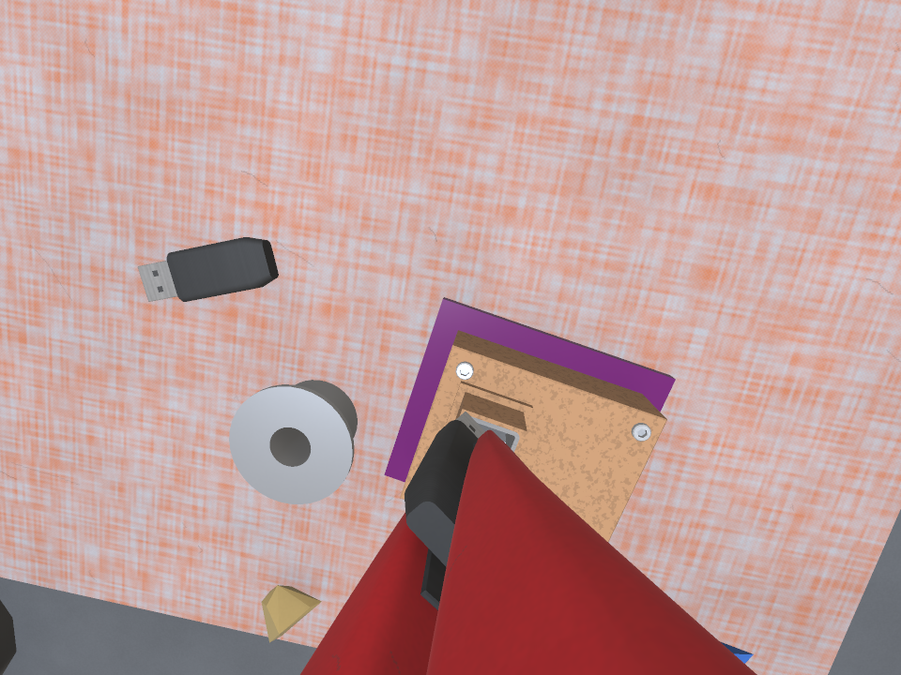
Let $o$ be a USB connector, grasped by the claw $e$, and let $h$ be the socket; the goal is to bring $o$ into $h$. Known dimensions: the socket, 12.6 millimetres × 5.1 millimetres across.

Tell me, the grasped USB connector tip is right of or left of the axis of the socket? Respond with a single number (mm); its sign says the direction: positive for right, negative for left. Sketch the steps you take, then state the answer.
Tip at (475, 433), socket at (488, 436)
Gap along the axis ≈ 0.7 mm
Pushed straight in, it lands at (476, 432)
Its miss has a component of 12.5 px left
Scale that way ≈ 4.01 px/mm
Offset = 12.5 / 4.01 = 3.1 mm
=> -3.1
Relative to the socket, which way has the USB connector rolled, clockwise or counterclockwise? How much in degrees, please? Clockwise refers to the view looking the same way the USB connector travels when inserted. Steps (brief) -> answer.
Across its tip, its midline runs from (459, 416) to (492, 451)
Matched to the socket, that would run from (453, 425) to (498, 442)
So it's rolled about 27° clockwise
=> Clockwise, 27 degrees
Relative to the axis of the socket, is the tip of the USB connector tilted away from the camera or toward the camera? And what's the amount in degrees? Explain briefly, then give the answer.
Tip at (475, 433)
30 mm back along its center line: (457, 492)
If it were straight, that would be at (470, 501)
The difference has a component of 7.6 px toward the camera
At about 4.89 px/mm, that's 7.6 / 4.89 = 1.6 mm
Its tail end leans asin(1.6 / 30) = 3° that way, so its tip points away from the camera
=> Away, 3 degrees
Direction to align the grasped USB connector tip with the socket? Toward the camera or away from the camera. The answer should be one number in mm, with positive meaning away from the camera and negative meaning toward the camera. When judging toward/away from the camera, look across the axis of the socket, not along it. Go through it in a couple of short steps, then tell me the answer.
Tip at (475, 433), socket at (488, 436)
Gap along the axis ≈ 0.7 mm
Pushed straight in, it lands at (476, 432)
Its miss has a component of 3.5 px toward the camera
Scale that way ≈ 3.73 px/mm
Offset = 3.5 / 3.73 = 0.9 mm
=> +0.9
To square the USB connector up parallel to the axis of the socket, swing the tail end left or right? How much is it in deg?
Right, 5 degrees
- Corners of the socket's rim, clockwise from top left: (467, 419), (515, 436), (508, 454), (461, 437)
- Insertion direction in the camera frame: [0.09, -0.21, 0.97]
